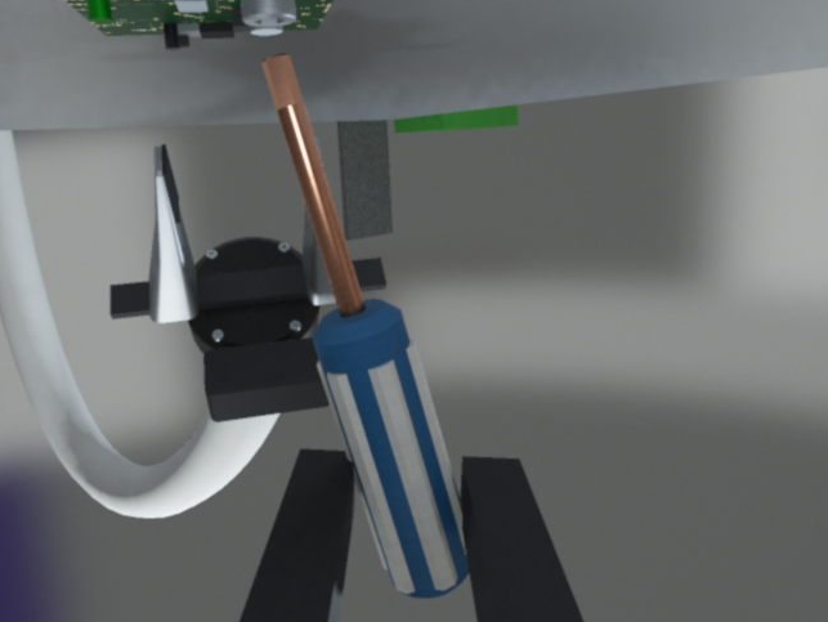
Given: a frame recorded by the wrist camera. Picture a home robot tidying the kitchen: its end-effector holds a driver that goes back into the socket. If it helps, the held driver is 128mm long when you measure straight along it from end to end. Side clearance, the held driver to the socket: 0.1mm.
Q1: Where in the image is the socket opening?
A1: [269, 21]
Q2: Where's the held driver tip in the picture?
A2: [274, 57]
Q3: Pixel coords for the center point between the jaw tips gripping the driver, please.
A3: [407, 478]
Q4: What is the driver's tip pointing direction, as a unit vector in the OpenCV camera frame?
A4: [-0.28, -0.93, -0.24]
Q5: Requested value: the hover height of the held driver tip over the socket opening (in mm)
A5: 6.7 mm
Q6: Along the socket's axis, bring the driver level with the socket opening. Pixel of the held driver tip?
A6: [271, 22]
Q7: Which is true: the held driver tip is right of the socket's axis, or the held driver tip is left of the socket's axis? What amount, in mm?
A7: right, 0.4 mm
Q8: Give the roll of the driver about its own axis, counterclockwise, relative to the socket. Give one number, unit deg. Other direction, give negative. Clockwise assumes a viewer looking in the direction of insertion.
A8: 13.9
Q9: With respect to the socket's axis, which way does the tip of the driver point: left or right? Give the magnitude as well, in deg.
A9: left, 12.9 degrees
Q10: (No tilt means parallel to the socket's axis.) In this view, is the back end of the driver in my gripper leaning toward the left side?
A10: No
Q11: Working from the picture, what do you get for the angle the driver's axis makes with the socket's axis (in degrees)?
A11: 13.0 degrees
